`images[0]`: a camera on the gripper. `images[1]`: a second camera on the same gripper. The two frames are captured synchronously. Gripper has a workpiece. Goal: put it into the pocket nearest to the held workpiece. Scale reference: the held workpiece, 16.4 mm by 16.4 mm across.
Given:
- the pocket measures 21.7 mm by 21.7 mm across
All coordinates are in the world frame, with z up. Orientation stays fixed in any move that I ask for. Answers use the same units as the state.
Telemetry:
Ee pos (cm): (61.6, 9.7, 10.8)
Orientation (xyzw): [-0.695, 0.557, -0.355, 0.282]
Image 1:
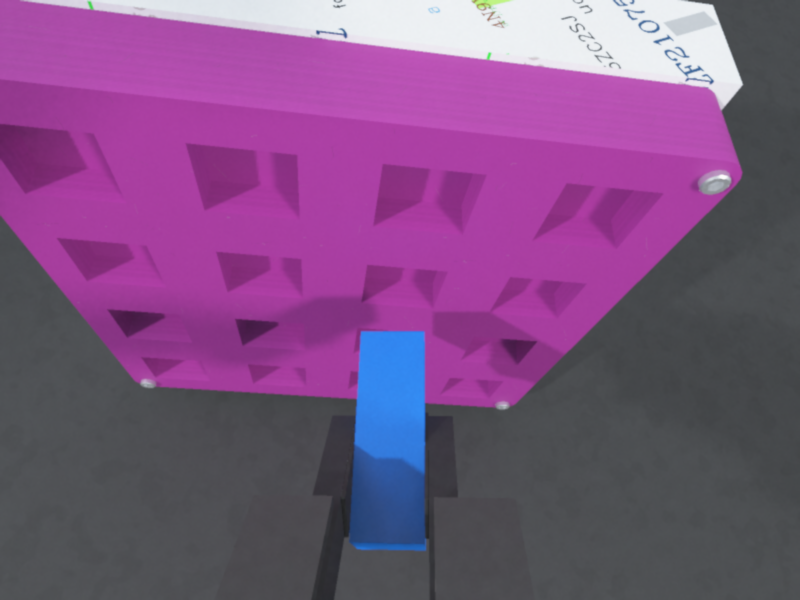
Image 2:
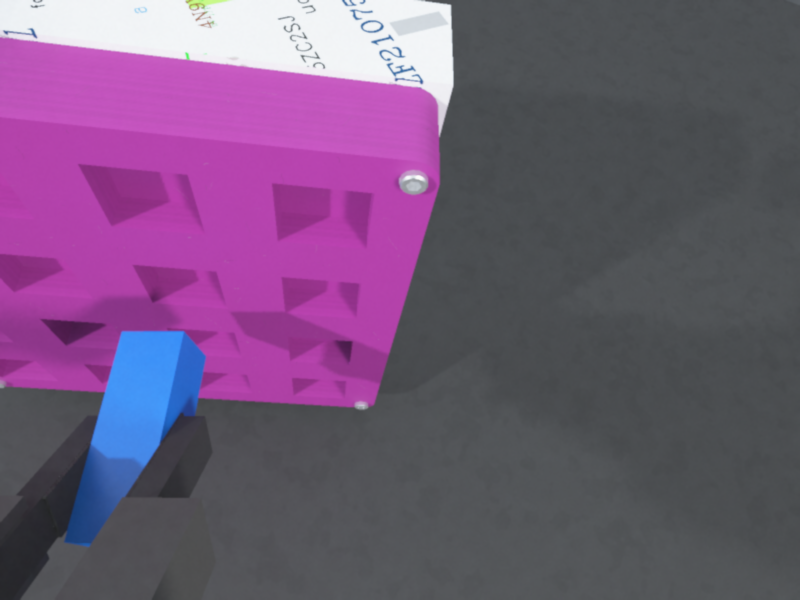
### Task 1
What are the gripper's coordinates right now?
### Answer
(61.6, 9.7, 10.8)
